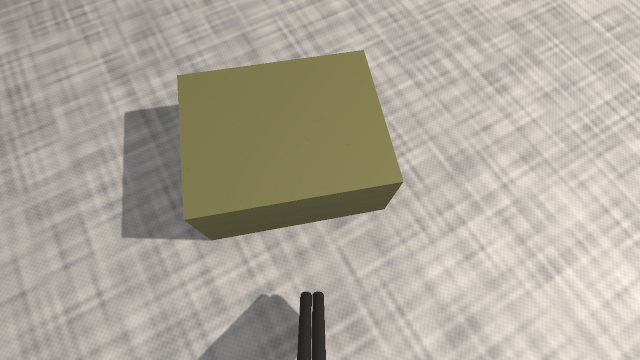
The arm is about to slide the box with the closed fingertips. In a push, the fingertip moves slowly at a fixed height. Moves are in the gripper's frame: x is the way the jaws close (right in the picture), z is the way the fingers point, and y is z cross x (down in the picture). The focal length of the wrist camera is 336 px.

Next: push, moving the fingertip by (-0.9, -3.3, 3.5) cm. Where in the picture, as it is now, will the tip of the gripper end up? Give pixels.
(292, 189)

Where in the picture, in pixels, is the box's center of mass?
(286, 146)

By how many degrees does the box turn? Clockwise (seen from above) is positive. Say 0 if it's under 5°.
0
